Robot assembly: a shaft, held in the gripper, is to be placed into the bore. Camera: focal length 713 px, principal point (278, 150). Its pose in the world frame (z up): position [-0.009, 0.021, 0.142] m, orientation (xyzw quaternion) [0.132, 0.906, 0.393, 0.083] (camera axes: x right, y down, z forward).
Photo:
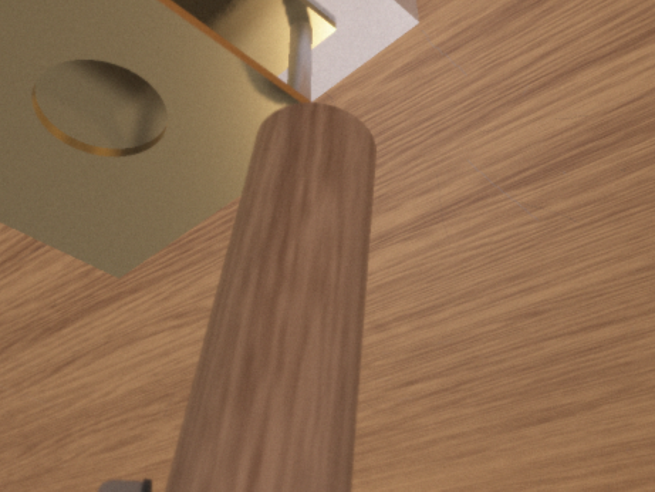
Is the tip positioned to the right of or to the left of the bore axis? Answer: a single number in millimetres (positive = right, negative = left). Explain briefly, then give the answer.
Tip at (316, 141), bore at (100, 111)
Gap along the axis ≈ 9.1 mm
Pushed straight in, it lands at (317, 106)
Its miss has a component of 213.0 px right
Scale that way ≈ 5.28 px/mm
Offset = 213.0 / 5.28 = 40.3 mm
Answer: +40.3
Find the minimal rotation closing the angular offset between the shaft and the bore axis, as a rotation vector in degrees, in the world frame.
[-5, -5, 0]
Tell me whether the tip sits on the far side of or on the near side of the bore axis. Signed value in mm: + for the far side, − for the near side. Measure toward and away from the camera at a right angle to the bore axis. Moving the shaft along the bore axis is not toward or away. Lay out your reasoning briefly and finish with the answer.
Tip at (316, 141), bore at (100, 111)
Gap along the axis ≈ 9.1 mm
Pushed straight in, it lands at (317, 106)
Its miss has a component of 40.7 px to the near side
Scale that way ≈ 3.74 px/mm
Offset = 40.7 / 3.74 = 10.9 mm
Answer: -10.9
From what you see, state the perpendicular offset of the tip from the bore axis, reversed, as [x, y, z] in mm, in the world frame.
[40.6, -9.7, 0.0]
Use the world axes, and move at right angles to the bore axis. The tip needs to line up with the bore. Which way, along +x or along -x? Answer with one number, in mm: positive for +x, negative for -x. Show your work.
Move right ≈ -40.3 mm, along [-0.88, 0.48, 0.00]
Move to the far side ≈ 10.9 mm, along [0.48, 0.88, 0.00]
x: -40.3 × -0.88 + 10.9 × 0.48 = 40.7 mm
Answer: +40.7
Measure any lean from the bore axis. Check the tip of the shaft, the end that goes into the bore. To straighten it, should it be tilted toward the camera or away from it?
Toward the camera
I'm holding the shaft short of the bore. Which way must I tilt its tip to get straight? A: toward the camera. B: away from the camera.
A
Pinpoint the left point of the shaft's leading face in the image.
(269, 130)
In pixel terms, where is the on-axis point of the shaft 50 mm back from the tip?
(273, 403)
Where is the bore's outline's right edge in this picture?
(167, 122)
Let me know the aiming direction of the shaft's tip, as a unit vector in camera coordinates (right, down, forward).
[0.15, -0.68, 0.72]
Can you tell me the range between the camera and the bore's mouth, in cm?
14.2 cm
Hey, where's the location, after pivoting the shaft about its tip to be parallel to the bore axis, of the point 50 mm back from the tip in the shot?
(313, 417)
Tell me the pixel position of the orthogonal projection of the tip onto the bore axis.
(89, 146)
